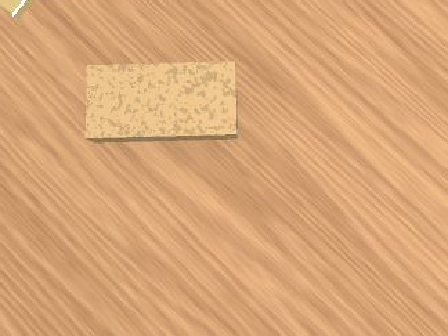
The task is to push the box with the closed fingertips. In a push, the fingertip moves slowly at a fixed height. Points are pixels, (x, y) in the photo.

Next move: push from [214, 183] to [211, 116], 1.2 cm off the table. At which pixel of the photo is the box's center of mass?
[163, 102]

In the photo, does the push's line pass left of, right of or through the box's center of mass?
Right of it

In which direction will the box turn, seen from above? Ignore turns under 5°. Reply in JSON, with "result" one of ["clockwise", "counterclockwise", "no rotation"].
{"result": "counterclockwise"}
